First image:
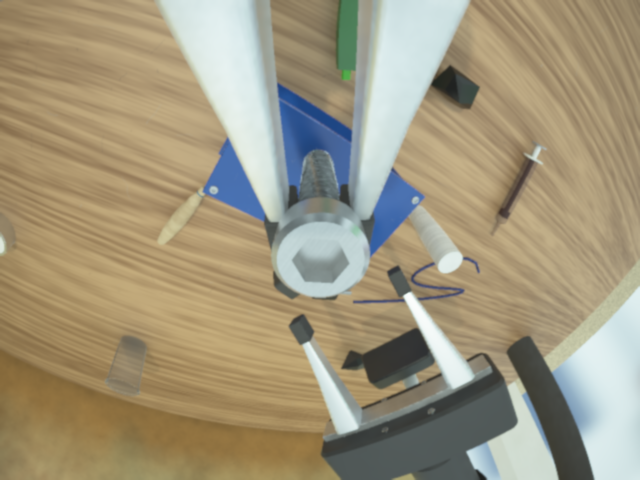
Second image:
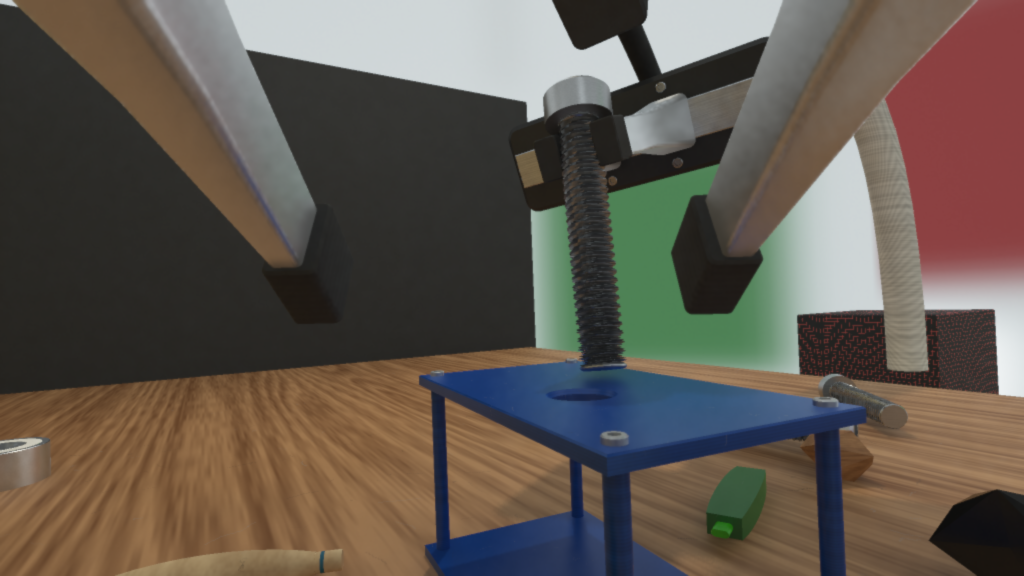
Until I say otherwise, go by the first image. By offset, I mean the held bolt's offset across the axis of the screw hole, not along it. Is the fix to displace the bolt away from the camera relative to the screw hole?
Yes

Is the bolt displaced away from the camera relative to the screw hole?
No

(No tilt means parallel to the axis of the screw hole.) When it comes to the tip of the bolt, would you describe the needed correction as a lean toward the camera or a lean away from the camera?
Toward

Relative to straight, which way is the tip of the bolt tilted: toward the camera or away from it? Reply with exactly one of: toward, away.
away

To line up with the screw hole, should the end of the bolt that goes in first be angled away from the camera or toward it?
toward

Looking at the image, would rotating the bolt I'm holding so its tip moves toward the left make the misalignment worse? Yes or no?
No
